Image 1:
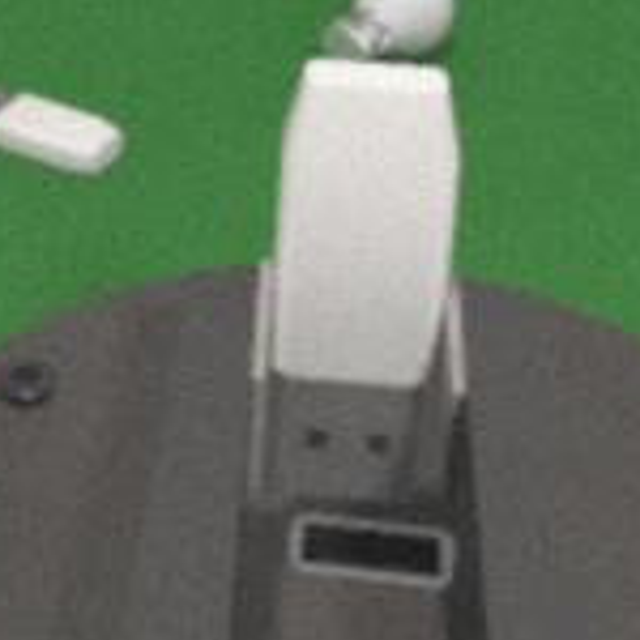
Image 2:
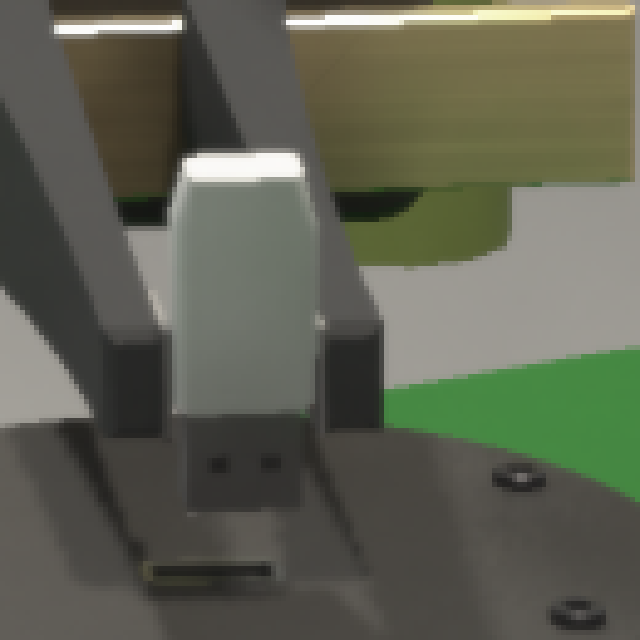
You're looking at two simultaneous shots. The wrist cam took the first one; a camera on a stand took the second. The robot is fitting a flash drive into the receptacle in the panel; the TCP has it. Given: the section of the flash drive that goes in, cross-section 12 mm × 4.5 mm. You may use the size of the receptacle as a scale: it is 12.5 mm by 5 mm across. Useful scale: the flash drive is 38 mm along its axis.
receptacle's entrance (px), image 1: (371, 550)
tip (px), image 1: (342, 485)
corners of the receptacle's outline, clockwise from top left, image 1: (304, 521), (442, 538), (441, 579), (299, 562)
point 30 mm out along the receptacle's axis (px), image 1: (396, 277)
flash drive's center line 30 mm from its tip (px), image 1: (368, 167)
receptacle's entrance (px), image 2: (212, 571)
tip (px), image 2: (241, 501)
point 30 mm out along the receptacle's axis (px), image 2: (209, 290)
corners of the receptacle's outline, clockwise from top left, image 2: (149, 563), (271, 562), (275, 578), (152, 579)
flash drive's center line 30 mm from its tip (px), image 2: (243, 239)
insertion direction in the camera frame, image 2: [0.04, 0.98, 0.18]
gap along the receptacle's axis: 7 mm
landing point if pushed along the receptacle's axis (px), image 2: (241, 570)
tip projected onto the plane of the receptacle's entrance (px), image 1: (336, 548)

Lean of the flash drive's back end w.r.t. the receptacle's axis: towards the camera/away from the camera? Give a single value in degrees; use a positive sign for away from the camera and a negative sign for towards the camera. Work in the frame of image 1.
11

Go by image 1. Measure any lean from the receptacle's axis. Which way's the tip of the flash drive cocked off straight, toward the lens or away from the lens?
Toward
